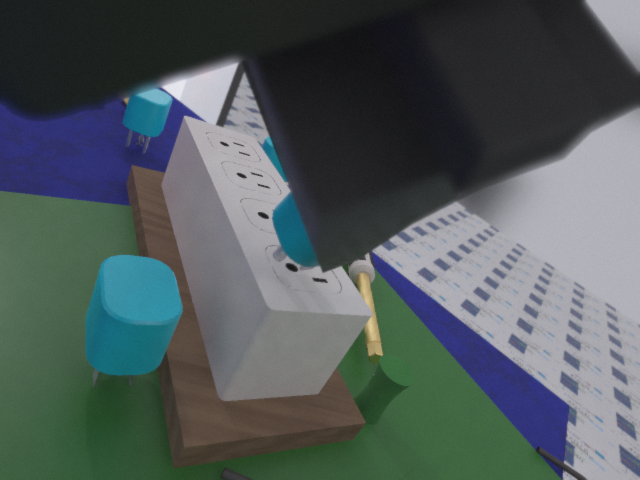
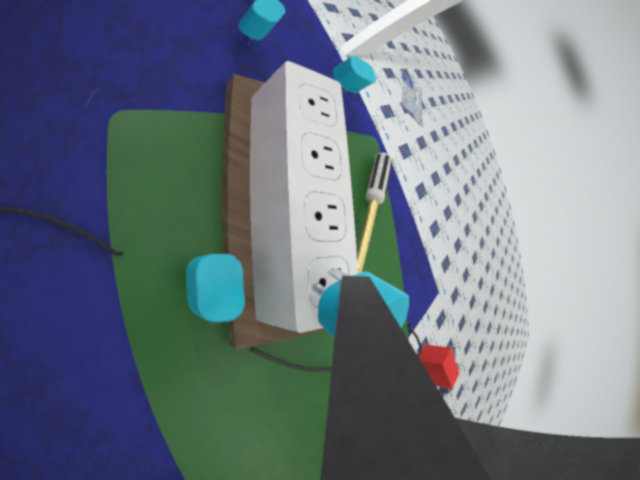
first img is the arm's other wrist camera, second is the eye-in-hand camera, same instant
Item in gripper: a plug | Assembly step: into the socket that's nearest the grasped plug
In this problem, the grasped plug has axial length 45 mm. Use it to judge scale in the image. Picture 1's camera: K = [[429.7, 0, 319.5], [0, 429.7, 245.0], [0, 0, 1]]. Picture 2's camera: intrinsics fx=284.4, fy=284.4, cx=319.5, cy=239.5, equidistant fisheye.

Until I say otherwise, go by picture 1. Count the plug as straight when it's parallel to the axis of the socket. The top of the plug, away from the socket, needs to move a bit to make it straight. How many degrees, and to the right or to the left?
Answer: 15.0° to the left
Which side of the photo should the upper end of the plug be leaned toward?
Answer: The left.
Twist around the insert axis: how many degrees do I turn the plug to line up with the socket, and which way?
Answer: 13.4°, clockwise
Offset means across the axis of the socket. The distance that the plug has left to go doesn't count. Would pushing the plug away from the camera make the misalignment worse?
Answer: No
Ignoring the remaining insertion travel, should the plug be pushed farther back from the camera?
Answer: Yes.
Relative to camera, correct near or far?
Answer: Far
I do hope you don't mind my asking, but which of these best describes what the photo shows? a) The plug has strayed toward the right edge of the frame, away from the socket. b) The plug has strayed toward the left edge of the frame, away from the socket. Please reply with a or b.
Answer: b
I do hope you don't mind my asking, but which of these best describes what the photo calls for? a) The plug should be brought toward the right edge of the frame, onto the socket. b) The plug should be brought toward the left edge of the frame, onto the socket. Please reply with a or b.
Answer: a
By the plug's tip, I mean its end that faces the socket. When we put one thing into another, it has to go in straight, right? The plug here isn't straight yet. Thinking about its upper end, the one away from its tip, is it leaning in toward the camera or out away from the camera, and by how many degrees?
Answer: In toward the camera, 20.6 degrees.
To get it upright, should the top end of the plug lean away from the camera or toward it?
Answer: away
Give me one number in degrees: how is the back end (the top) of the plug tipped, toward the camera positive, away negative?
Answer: +20.6°
